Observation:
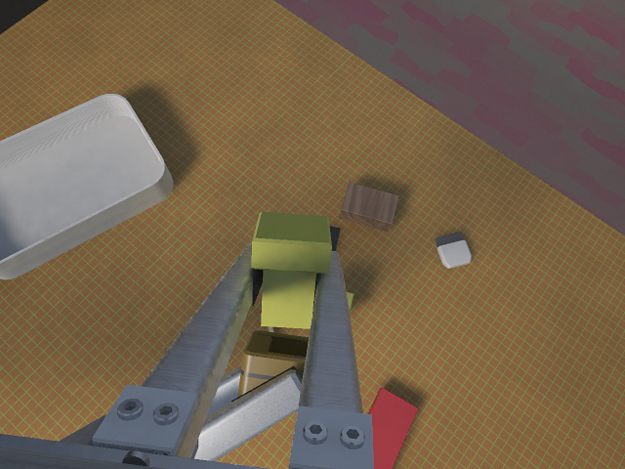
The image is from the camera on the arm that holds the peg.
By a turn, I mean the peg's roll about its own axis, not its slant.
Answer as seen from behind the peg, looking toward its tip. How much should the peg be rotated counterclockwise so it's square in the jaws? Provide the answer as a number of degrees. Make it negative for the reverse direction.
-6
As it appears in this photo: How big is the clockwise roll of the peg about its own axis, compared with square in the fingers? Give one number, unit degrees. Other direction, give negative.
-6
